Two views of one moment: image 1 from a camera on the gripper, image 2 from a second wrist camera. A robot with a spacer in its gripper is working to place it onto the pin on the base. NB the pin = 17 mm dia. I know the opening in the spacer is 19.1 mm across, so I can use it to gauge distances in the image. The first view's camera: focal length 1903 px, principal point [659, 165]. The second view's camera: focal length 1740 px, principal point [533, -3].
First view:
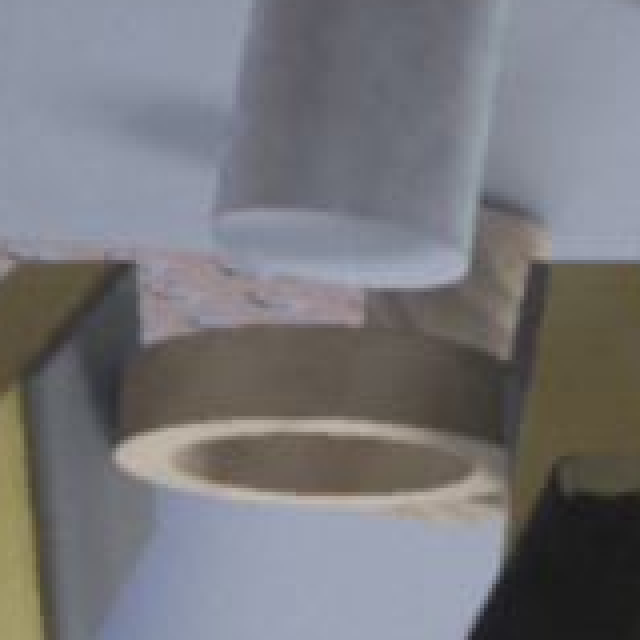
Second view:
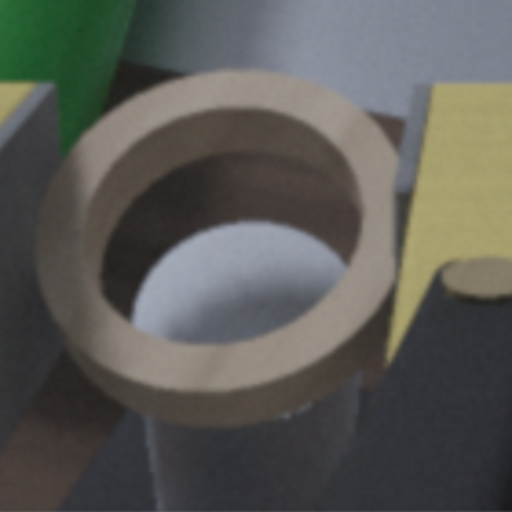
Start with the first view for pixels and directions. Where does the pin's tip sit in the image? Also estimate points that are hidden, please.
[339, 251]
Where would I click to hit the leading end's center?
[329, 378]
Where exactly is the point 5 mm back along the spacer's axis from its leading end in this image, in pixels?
[324, 455]
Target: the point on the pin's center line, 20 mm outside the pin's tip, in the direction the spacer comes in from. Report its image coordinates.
[287, 557]
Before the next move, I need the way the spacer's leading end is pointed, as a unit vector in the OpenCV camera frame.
[0.00, -0.93, 0.36]
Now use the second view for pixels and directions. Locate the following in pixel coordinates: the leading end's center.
[235, 261]
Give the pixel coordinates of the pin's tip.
[249, 318]
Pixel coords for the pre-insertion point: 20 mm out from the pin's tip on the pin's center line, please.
[243, 168]
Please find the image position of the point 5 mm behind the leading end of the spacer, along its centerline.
[225, 225]
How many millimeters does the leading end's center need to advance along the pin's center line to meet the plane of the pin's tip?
8.5 mm
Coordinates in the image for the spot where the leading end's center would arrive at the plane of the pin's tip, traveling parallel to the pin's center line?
[238, 321]
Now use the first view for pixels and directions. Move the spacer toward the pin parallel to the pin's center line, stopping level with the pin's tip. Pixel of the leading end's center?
[350, 251]
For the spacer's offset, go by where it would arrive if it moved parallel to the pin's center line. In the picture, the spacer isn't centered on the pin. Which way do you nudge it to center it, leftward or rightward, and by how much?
Leftward, 0.7 mm
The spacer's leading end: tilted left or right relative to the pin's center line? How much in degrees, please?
left, 5.5°
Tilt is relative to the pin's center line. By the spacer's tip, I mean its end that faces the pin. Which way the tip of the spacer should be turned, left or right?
It should be turned to the right.
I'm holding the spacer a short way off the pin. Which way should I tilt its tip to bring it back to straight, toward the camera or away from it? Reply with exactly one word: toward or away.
toward
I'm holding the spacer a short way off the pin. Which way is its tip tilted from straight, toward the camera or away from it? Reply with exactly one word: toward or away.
away
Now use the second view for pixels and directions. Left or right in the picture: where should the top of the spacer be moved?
Right
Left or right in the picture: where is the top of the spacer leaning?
Left
